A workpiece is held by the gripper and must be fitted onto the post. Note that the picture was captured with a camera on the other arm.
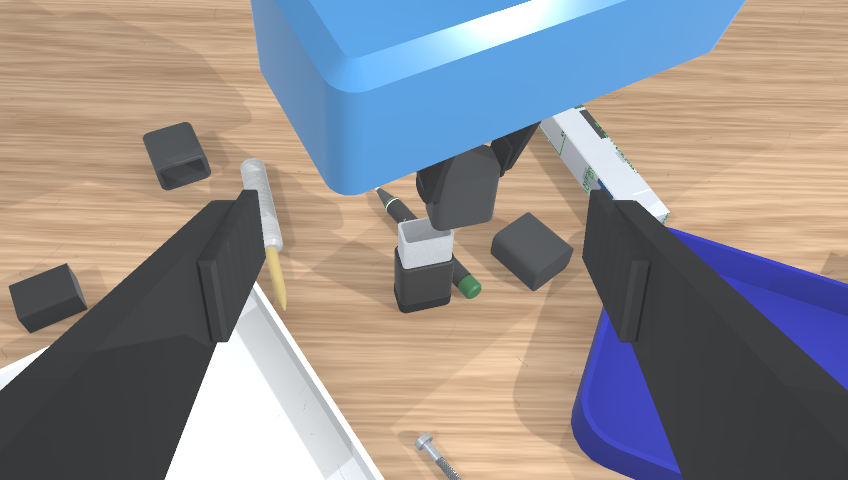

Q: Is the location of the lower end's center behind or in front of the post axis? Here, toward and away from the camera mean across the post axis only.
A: behind
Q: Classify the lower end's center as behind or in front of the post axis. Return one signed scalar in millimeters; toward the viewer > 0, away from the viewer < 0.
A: -9.6
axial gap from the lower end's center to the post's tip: 2.4 mm
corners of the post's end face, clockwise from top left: x=396, y=222, x=446, y=213, x=455, y=235, x=404, y=245
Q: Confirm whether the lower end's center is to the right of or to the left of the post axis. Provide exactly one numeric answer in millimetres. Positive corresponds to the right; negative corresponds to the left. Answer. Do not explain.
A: +13.4
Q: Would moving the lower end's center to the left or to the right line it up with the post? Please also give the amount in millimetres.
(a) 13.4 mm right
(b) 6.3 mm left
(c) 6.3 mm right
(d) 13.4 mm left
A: d
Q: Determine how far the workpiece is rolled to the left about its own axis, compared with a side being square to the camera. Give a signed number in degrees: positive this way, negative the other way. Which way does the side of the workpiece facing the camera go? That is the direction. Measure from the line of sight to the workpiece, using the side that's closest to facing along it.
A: -21
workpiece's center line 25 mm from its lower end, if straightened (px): x=463, y=171
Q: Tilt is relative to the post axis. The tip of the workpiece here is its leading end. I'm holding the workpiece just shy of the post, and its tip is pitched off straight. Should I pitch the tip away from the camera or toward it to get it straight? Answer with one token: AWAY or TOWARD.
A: TOWARD
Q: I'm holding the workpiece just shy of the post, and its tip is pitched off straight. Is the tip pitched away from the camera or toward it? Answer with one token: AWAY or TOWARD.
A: AWAY
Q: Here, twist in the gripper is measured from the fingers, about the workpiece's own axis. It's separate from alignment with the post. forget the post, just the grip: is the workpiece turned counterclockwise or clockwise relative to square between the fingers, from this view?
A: clockwise
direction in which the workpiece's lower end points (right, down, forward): [-0.02, 0.59, 0.80]
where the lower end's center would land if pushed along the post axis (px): x=458, y=215
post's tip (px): x=425, y=229
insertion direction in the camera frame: [-0.03, 0.62, 0.79]
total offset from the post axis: 16.5 mm
